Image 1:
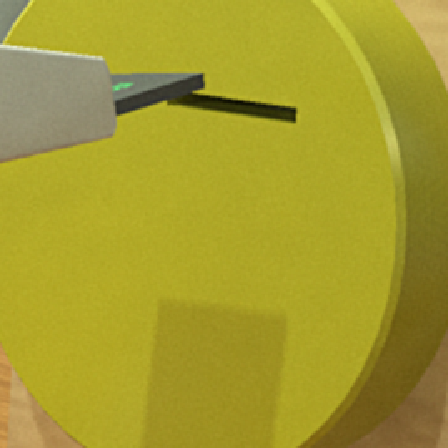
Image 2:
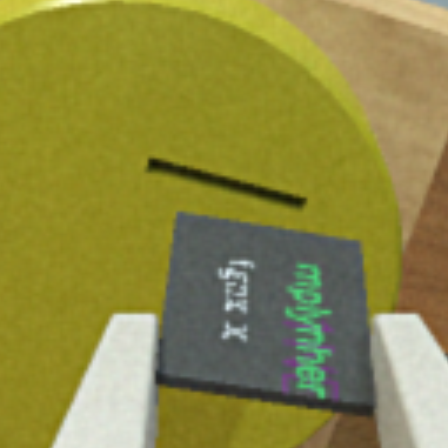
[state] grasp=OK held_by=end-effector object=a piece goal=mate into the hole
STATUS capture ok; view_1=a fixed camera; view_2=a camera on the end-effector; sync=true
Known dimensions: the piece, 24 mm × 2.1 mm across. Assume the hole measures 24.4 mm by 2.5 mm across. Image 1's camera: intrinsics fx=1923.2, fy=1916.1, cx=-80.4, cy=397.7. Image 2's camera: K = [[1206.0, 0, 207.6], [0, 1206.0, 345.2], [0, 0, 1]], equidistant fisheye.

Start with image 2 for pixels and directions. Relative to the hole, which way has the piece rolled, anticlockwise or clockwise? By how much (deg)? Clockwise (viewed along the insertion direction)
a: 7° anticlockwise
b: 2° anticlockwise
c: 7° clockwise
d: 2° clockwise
a
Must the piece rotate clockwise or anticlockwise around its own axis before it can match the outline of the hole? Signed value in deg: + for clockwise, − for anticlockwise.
7
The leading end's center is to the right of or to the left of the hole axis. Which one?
Right
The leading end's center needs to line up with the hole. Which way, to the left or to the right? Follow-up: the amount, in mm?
5.2 mm left
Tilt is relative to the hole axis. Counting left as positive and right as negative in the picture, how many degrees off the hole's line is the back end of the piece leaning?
3°
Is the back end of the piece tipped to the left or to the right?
left
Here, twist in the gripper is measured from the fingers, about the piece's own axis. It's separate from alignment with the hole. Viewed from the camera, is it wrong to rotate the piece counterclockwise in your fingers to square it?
No
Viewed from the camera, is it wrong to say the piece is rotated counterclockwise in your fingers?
Yes
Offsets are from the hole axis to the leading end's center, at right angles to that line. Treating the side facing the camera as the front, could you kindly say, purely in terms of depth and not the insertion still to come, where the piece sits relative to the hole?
In front of it
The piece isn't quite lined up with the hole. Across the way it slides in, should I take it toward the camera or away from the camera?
away
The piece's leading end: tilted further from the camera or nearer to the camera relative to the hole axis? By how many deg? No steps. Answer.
9° nearer
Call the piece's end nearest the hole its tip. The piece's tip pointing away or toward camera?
toward
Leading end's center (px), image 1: (138, 80)
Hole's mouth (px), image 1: (229, 106)
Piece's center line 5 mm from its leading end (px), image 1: (114, 87)
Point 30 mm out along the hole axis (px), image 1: (97, 116)
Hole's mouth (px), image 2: (226, 185)
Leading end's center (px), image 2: (268, 232)
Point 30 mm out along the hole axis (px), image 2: (230, 273)
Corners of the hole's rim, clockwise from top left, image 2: (149, 156), (307, 198), (302, 213), (145, 172)
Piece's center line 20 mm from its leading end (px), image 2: (266, 327)
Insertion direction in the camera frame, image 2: [0.00, -0.49, 0.87]
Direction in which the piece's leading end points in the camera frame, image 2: [0.05, -0.62, 0.78]
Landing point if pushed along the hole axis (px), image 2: (260, 159)
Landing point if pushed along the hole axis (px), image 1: (252, 73)
